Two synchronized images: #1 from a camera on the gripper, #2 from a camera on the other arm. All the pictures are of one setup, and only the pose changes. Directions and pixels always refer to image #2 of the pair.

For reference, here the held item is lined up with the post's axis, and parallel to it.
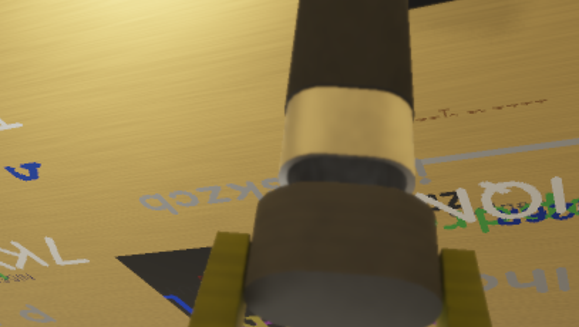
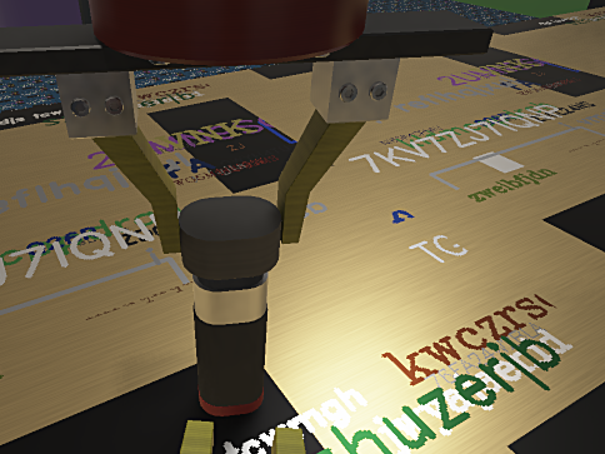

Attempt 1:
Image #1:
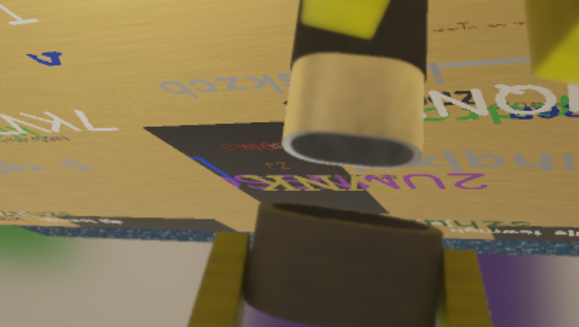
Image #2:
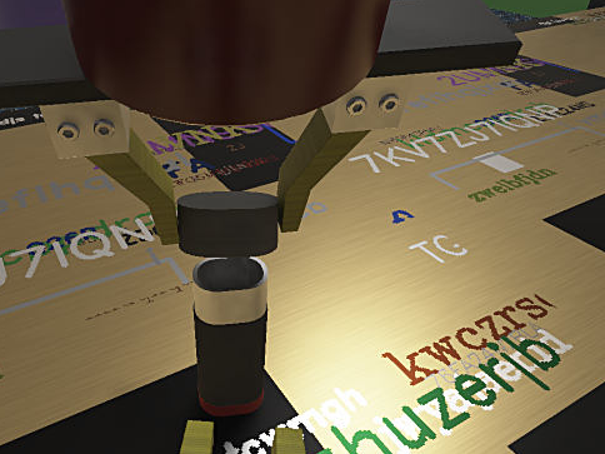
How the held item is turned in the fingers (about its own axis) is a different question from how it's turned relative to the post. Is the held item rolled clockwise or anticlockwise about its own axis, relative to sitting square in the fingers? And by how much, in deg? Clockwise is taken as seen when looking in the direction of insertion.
clockwise, 6.5 degrees
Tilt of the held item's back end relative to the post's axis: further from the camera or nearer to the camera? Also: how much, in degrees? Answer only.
further, 18.2 degrees
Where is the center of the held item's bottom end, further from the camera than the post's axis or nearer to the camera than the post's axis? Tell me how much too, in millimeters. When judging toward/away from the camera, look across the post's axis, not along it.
nearer, 0.1 mm
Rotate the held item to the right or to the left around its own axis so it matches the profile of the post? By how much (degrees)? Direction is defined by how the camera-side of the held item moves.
right, 7.7 degrees
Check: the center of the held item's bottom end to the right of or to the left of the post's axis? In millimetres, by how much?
left, 0.6 mm
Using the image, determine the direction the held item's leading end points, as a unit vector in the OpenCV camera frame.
[0.01, 0.95, 0.32]

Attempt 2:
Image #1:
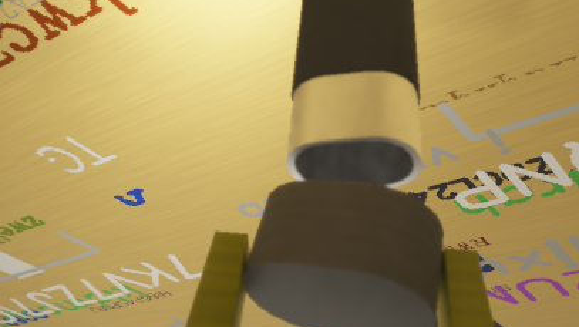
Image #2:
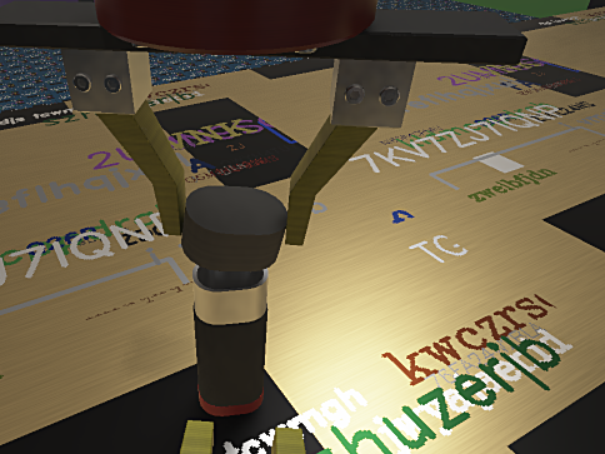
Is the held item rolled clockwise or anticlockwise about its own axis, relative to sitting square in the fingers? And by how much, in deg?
anticlockwise, 16.5 degrees
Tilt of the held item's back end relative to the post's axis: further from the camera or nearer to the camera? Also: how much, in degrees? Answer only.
nearer, 3.7 degrees
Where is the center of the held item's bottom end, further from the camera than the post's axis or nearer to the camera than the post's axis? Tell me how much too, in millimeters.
further, 0.9 mm
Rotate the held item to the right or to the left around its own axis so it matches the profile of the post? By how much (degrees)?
left, 1.3 degrees
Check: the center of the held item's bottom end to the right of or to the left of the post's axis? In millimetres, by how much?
left, 0.1 mm
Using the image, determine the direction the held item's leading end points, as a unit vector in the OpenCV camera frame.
[-0.15, 0.75, 0.64]
